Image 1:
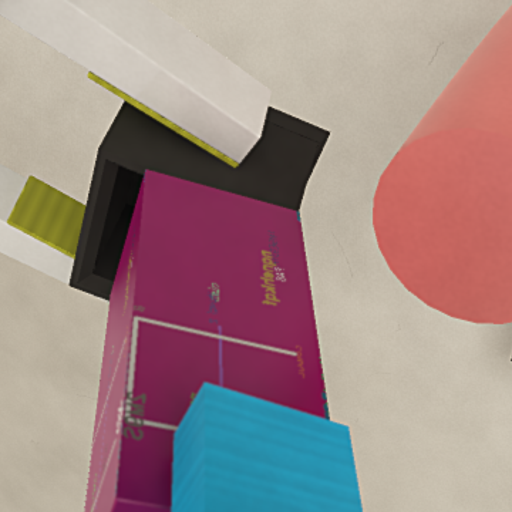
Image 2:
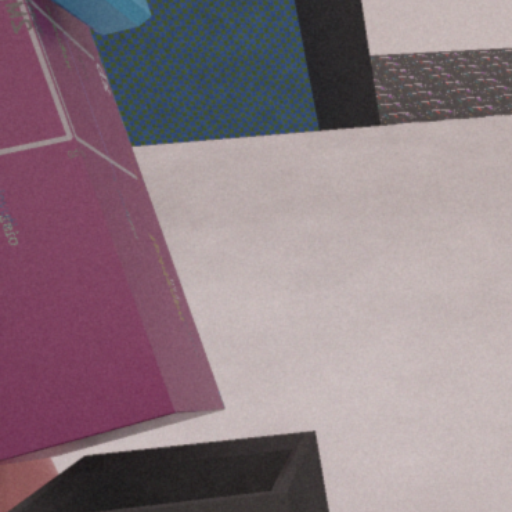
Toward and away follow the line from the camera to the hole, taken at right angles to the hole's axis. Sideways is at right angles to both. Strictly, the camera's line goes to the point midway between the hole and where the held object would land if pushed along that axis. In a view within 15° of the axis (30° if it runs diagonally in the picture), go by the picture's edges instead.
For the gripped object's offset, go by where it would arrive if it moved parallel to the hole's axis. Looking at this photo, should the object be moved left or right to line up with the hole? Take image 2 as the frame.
It should be moved right.
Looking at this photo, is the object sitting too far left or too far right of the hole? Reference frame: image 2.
It's sitting too far left.
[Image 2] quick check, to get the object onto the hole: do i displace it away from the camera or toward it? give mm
toward the camera, 6.8 mm
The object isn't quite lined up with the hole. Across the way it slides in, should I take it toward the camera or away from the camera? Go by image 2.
toward
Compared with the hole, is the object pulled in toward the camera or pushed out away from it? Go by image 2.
Pushed out
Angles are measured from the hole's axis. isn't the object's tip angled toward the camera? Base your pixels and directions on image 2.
yes
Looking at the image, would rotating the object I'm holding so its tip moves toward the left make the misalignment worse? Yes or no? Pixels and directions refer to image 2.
No
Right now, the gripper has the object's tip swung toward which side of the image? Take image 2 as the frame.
Right
